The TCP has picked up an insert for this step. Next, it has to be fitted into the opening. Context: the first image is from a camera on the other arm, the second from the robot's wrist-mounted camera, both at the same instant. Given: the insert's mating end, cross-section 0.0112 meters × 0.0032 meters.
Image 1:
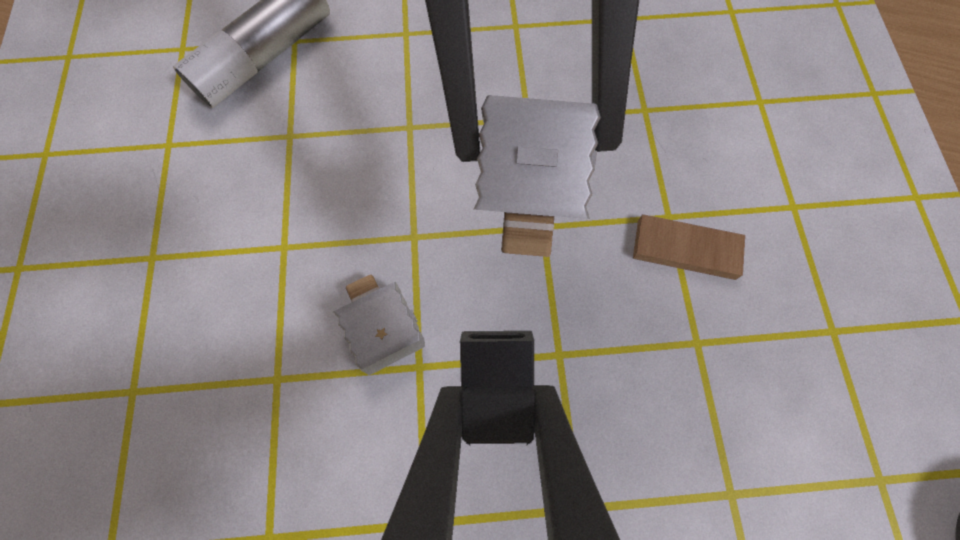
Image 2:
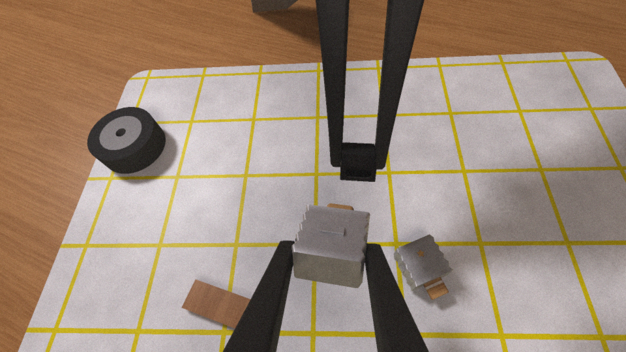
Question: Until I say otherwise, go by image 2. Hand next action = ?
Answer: Tilt the insert's tail end 6° to the right and 3° toward the viewer, pivoting on its tip. Shift the insert 6.8 mm to the right and 6.0 mm toward the viewer. Then slide it straight in.

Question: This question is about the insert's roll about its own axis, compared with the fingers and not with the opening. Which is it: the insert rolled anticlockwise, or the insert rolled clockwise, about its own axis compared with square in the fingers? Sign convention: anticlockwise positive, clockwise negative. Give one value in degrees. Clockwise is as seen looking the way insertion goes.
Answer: 0
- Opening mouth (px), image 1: [496, 335]
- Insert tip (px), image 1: [525, 254]
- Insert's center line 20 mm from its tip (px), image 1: [533, 164]
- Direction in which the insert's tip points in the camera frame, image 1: [-0.08, 0.99, 0.11]
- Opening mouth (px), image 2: [358, 173]
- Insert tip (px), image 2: [340, 207]
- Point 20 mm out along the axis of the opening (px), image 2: [357, 201]
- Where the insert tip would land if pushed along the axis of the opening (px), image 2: [342, 184]
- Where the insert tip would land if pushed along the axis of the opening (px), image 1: [526, 327]

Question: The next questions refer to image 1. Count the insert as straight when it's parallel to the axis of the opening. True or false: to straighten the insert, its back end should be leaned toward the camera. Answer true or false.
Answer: true

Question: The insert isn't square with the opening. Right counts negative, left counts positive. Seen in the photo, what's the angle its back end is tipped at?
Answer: -6°

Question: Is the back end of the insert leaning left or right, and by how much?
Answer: Right, 6°
